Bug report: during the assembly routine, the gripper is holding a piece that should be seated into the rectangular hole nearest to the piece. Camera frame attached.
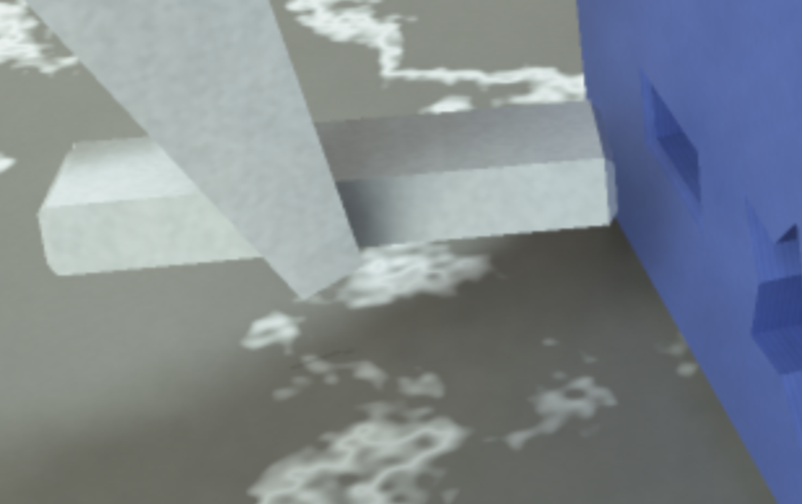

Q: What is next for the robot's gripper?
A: Swing the piece's back end 6 degrees down in the image and 8 degrees closer to the camera, pivoting on its tip. Turn it 9 degrees clockwise, as seen from its back end. Then push it straight in.
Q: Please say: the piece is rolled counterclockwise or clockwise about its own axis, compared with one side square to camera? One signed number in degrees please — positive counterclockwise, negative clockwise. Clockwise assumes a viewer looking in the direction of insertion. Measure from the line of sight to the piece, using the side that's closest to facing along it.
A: -20
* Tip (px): x=608, y=159
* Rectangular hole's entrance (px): x=670, y=147
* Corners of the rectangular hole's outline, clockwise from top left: x=642, y=77, x=695, y=156, x=699, y=221, x=647, y=139
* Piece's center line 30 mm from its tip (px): x=175, y=197
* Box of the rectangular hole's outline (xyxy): [642, 77, 699, 221]
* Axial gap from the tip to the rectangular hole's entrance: 5 mm
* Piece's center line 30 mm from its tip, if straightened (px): x=177, y=243
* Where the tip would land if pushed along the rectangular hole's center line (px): x=670, y=147
